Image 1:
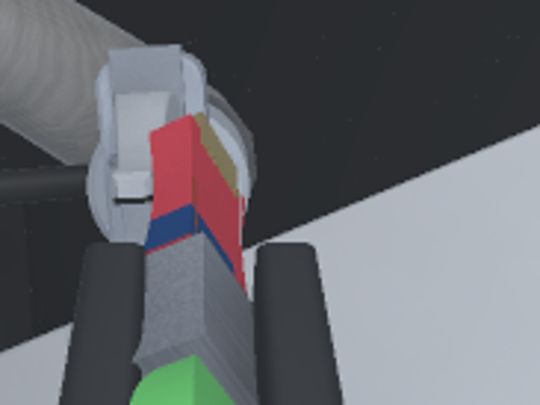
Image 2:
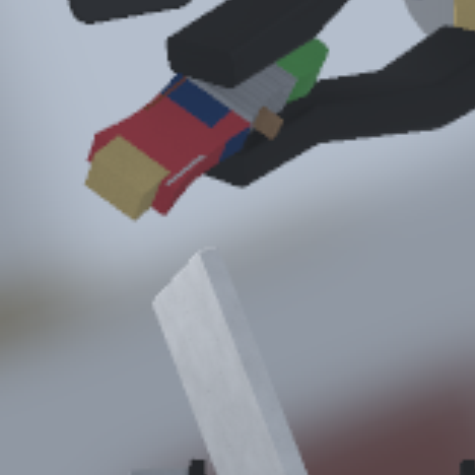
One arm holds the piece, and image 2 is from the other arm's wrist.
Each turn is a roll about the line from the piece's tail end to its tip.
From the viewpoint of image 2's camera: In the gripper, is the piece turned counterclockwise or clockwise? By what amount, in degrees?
clockwise, 28°
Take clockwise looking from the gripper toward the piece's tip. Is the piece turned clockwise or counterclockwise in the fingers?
counterclockwise
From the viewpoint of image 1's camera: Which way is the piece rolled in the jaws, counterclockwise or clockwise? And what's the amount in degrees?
counterclockwise, 28°
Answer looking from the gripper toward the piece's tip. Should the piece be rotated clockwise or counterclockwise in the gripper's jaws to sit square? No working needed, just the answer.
clockwise
